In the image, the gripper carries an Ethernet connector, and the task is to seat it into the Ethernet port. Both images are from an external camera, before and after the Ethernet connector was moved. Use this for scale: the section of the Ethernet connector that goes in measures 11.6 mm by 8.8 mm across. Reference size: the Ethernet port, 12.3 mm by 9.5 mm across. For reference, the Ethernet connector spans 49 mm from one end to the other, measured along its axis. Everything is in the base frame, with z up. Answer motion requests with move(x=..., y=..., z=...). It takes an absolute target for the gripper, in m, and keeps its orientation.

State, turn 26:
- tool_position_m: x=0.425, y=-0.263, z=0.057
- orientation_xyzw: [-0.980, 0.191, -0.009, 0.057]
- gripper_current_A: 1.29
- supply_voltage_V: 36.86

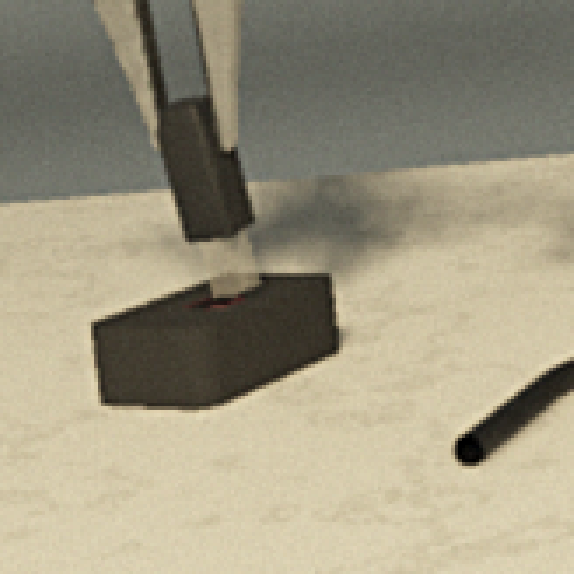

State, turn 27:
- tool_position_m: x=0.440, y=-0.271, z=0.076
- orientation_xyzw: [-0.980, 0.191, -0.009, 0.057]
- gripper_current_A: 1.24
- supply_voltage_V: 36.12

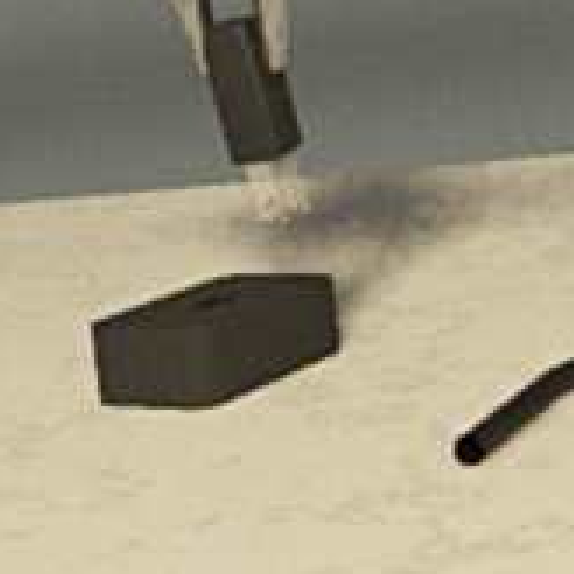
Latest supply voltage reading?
36.12 V
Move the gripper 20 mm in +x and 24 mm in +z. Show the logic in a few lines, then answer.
Now at x=0.440, y=-0.271, z=0.076
Move by x=0.020, y=0.000, z=0.024
x: 0.440 + 0.020 = 0.460
y: -0.271 + 0.000 = -0.271
z: 0.076 + 0.024 = 0.100
So: move(x=0.460, y=-0.271, z=0.100)
